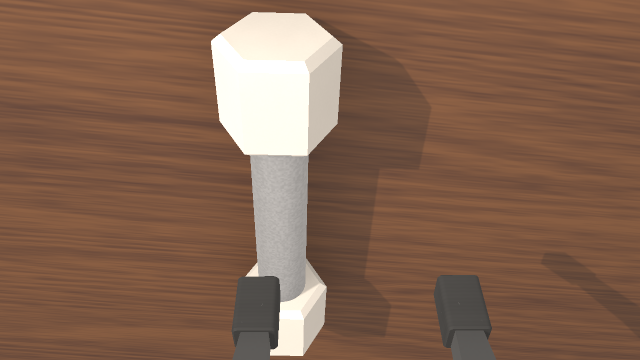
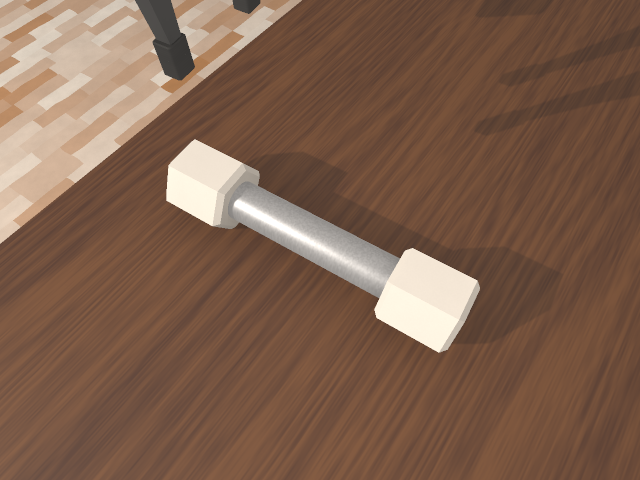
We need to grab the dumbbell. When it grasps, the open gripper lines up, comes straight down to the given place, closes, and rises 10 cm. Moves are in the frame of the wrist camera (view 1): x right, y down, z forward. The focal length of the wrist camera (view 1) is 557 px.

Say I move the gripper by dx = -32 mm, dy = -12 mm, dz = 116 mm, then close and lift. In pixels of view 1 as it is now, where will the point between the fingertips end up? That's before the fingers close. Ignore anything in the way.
(273, 213)

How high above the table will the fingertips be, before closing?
14 mm

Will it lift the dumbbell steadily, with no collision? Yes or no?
Yes
